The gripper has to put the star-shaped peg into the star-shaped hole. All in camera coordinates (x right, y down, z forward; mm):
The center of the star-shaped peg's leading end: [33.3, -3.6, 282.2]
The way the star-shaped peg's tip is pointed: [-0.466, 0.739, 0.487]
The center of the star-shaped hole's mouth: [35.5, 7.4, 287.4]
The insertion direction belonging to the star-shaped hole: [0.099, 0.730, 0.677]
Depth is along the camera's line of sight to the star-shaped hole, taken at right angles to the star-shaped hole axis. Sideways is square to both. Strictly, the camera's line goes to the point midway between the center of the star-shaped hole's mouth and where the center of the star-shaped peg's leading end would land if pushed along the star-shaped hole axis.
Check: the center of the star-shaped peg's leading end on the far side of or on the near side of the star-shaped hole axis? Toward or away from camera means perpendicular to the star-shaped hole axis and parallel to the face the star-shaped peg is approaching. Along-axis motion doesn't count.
Far side

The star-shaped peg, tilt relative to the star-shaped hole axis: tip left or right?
Left

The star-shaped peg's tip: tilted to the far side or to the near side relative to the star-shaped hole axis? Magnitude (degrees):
Near side, 13°

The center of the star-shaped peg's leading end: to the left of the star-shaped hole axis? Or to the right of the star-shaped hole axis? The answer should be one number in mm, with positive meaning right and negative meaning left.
-1.3
